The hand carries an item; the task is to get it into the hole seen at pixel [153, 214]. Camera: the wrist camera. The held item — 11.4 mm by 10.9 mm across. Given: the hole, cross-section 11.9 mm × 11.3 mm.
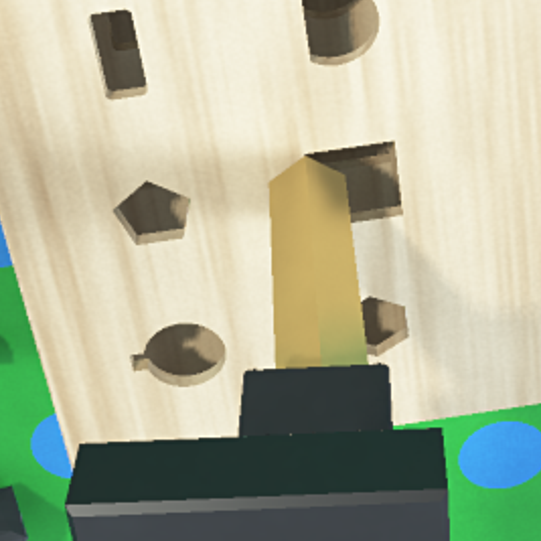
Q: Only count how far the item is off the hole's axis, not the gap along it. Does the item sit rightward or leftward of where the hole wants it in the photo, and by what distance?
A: Rightward, 23.1 mm
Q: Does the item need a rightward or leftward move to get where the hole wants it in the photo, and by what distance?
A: Leftward, 23.1 mm
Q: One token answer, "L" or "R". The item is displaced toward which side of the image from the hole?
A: R
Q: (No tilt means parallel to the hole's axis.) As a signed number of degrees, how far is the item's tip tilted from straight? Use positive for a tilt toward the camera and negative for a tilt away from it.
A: +1.7°
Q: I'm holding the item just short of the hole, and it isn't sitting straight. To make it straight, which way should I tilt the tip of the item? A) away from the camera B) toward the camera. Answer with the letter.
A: A
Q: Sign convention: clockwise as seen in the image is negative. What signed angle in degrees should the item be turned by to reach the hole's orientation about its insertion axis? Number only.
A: 3.1
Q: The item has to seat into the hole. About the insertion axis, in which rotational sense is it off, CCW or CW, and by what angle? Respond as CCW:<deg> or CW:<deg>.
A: CW:3.1
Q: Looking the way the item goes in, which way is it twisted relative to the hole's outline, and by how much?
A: Clockwise, 3.1°
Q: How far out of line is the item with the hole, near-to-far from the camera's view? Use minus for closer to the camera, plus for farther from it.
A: -4.0 mm
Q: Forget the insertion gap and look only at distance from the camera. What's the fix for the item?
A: Move it away from the camera.
